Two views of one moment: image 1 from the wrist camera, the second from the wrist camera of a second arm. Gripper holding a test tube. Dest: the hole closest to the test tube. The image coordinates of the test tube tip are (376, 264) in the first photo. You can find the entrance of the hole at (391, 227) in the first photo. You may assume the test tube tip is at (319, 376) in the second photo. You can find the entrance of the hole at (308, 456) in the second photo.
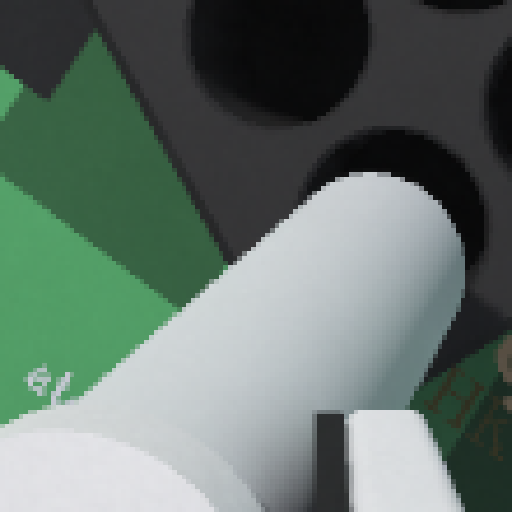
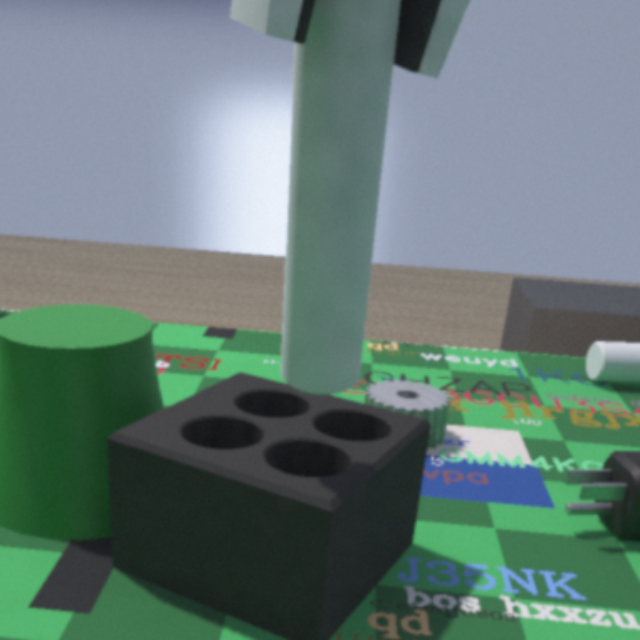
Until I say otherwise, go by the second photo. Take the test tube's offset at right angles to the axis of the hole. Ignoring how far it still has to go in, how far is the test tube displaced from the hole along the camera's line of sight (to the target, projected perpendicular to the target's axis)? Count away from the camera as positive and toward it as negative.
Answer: -1.9 mm
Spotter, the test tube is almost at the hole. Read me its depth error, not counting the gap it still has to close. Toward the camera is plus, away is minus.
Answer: +1.9 mm
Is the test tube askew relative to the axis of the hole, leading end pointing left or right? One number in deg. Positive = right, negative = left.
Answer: 0
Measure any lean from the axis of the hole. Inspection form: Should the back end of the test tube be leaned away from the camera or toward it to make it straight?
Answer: The back end should be leaned 9° away from the camera.
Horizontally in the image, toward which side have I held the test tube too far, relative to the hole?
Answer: The right.
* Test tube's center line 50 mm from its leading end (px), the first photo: (283, 381)
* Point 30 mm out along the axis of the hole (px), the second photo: (315, 364)
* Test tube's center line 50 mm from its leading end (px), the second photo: (332, 204)
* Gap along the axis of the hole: 27.0 mm
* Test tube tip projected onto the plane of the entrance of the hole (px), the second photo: (313, 459)
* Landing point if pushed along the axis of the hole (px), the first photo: (393, 245)
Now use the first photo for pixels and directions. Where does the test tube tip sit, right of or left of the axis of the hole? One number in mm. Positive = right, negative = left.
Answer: 0.2
